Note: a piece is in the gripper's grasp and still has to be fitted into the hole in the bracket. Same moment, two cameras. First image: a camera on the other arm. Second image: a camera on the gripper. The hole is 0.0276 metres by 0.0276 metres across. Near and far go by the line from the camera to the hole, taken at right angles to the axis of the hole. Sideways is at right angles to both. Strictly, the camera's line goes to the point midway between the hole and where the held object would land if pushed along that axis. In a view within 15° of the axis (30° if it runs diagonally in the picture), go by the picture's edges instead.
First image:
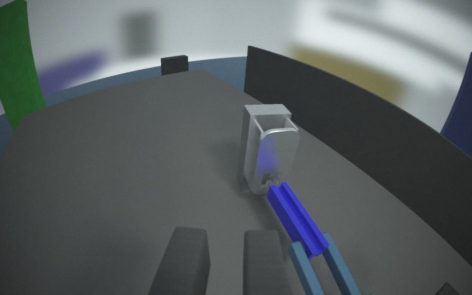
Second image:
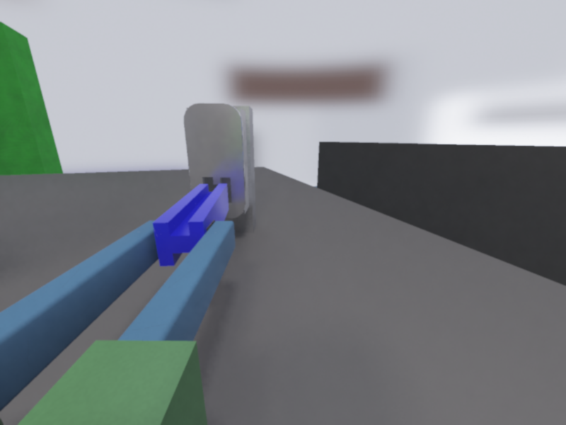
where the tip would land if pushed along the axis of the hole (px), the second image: [219, 193]
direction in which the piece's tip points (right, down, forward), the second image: [-0.11, -0.30, 0.95]
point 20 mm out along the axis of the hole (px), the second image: [211, 195]
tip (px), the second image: [214, 197]
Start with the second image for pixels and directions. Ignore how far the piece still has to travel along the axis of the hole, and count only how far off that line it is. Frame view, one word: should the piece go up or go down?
up
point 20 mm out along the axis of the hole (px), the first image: [276, 190]
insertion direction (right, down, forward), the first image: [-0.24, -0.59, 0.77]
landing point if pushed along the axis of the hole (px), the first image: [271, 180]
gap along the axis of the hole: 16.9 mm
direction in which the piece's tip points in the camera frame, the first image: [-0.34, -0.59, 0.73]
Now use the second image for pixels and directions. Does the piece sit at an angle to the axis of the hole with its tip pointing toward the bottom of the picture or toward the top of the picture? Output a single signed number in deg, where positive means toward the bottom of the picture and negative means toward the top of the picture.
0
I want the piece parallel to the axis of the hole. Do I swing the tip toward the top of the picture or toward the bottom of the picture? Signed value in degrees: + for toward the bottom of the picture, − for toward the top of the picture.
0
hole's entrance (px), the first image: [271, 179]
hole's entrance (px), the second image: [217, 191]
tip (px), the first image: [276, 189]
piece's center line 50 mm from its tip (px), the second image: [203, 213]
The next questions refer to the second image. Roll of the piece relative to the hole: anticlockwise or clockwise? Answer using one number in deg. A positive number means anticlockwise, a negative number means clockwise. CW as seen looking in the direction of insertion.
0
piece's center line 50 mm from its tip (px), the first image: [294, 218]
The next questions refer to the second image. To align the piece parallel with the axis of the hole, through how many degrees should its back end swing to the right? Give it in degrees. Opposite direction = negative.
-6
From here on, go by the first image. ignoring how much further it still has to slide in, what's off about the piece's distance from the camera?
it's too far
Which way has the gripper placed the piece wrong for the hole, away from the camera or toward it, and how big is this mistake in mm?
Away from the camera, 2.7 mm.
